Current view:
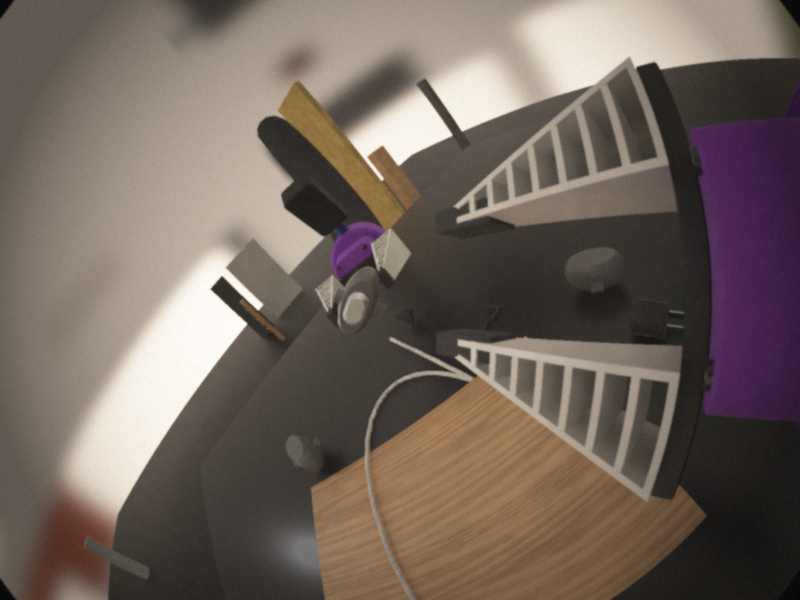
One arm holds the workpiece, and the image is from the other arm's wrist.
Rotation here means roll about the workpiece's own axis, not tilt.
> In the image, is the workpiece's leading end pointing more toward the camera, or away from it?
Toward
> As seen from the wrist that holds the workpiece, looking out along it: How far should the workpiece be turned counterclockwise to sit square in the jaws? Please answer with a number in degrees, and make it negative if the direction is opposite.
30.6
